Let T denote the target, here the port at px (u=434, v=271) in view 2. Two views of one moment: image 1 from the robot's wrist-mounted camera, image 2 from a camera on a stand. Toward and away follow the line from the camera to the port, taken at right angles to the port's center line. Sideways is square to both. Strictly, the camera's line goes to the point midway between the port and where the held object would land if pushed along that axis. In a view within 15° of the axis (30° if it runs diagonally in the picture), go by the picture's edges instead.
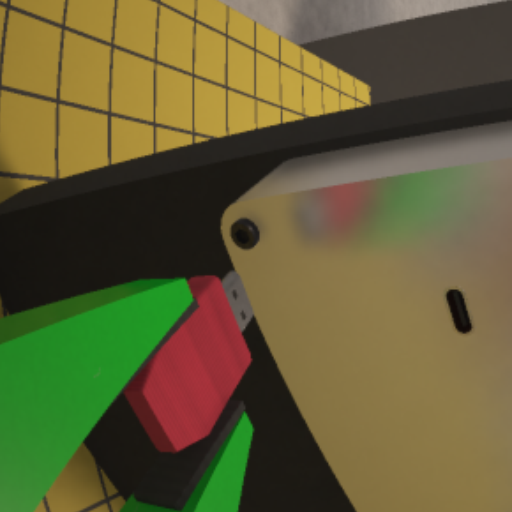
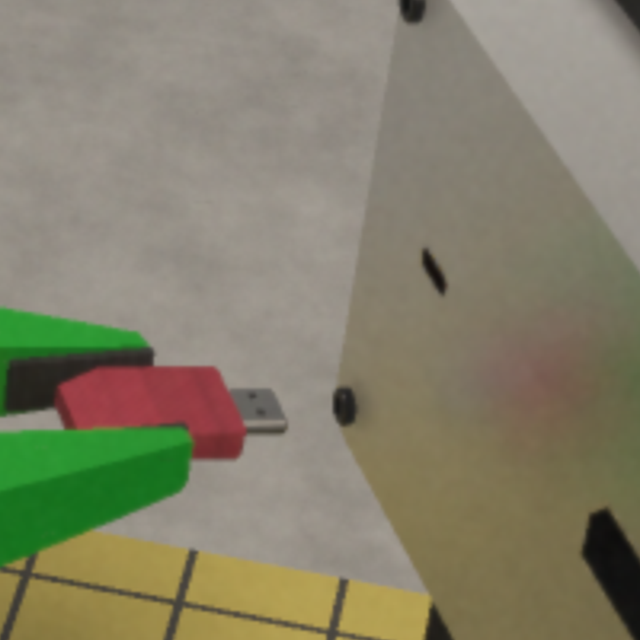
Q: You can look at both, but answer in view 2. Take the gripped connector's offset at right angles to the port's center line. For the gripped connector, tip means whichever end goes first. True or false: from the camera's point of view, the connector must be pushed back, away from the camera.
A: False
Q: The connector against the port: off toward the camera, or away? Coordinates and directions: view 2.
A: away
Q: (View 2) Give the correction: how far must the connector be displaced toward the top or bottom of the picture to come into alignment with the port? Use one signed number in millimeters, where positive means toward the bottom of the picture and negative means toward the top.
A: -16.6 mm
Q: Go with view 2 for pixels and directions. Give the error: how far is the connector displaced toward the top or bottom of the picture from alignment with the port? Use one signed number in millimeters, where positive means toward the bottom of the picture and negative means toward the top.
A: +16.6 mm
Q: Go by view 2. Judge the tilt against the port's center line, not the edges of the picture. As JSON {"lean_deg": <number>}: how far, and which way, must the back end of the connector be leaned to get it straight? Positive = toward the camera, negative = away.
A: {"lean_deg": -3}
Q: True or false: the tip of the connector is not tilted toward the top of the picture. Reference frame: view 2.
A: True
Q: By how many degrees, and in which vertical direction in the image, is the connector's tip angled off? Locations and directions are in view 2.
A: 3° down
